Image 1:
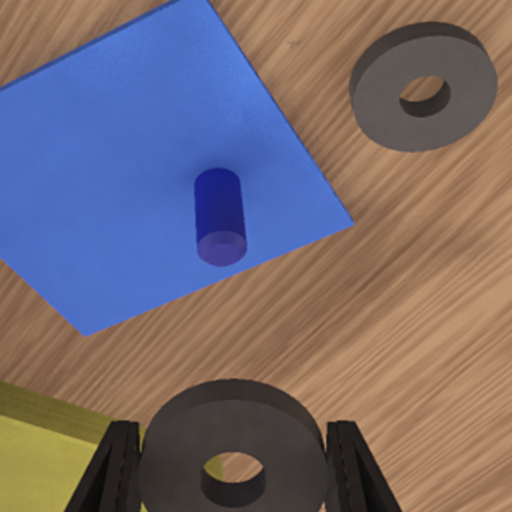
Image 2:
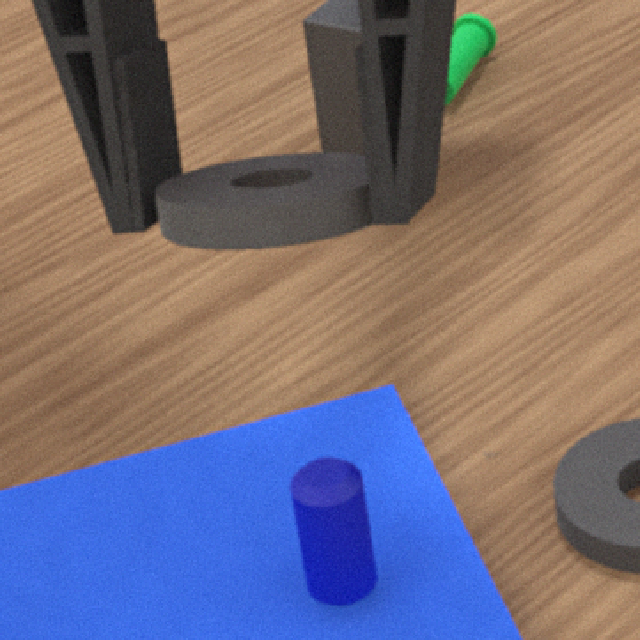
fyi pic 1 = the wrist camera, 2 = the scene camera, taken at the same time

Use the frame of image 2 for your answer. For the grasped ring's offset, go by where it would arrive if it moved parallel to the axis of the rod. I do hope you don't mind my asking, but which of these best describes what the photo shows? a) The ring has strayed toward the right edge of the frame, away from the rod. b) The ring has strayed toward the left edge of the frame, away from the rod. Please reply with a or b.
b
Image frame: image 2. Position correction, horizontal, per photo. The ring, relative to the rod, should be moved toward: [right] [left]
Right
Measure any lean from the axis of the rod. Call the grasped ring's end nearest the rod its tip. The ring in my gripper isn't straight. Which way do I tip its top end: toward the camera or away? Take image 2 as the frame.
Toward the camera.
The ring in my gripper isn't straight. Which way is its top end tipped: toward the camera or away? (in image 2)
Away from the camera.
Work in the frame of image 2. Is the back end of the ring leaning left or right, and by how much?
Right, 3°
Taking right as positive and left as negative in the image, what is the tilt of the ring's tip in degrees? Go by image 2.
-3°
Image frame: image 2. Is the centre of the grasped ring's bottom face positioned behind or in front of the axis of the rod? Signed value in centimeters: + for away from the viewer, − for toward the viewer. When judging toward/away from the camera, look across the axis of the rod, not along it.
-0.02
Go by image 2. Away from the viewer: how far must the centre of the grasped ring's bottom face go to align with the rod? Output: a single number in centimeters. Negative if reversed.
0.02
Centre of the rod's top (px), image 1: (222, 255)
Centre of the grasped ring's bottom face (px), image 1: (233, 455)
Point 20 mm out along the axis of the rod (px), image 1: (228, 327)
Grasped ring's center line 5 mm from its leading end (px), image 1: (233, 475)
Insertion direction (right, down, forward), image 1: [-0.07, -0.60, 0.80]
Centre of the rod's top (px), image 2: (324, 472)
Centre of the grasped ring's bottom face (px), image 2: (277, 219)
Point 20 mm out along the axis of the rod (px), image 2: (308, 372)
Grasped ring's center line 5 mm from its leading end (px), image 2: (273, 186)
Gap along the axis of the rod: 4.83 cm
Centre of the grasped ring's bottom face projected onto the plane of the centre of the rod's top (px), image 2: (318, 474)
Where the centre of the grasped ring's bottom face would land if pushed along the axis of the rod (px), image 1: (218, 257)
